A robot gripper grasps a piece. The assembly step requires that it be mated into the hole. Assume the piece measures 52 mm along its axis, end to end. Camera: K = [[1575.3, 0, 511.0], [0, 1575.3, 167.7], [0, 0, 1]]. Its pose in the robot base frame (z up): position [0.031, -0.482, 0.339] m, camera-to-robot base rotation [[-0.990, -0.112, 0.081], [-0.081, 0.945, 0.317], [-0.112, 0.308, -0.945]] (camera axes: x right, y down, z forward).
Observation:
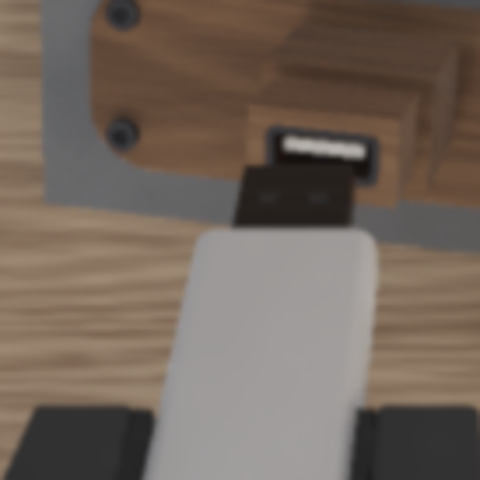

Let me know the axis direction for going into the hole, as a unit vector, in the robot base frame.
[0.00, 0.00, -1.00]

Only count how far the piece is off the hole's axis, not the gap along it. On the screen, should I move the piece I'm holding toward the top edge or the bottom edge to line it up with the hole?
bottom

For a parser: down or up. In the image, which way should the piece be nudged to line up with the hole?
down

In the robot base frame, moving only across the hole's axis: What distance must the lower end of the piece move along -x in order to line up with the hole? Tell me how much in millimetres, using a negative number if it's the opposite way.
-2.2

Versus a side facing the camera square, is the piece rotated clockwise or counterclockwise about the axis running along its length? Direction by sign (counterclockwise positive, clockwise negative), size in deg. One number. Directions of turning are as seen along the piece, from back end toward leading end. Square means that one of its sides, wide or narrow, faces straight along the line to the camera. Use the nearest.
+12

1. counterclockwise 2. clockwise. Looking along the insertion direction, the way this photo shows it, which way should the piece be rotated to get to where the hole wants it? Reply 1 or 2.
2

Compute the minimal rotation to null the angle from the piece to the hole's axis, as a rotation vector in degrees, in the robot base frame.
[21, 8, 0]

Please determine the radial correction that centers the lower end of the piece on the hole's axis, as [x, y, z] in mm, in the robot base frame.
[2.2, 4.1, 0.0]

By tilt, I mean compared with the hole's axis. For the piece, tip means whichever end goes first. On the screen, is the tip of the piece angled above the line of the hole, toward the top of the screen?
Yes

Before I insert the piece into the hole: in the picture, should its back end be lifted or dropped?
Lifted

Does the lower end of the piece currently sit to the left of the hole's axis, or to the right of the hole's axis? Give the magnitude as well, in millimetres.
Right, 2.5 mm

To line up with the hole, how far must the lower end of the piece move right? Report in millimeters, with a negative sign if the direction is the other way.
-2.5

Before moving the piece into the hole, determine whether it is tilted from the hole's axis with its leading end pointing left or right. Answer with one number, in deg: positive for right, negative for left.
-6

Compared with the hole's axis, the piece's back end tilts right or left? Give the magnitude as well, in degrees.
Right, 6°

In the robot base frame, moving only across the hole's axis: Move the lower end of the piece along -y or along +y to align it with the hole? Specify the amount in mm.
+y, 4.1 mm

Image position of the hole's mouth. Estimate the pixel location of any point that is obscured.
[322, 156]

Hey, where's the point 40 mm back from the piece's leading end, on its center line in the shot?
[254, 466]

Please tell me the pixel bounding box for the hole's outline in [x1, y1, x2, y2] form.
[272, 132, 372, 180]

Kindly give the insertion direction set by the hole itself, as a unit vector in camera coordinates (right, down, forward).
[0.11, -0.31, 0.94]

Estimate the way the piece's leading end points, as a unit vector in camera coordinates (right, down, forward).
[0.00, -0.64, 0.77]

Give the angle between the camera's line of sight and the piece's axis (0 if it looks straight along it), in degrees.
41°

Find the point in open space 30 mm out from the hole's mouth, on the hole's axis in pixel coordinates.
[257, 242]

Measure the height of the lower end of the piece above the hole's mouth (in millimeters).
20.8 mm

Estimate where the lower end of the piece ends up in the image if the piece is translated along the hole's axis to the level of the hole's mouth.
[341, 126]
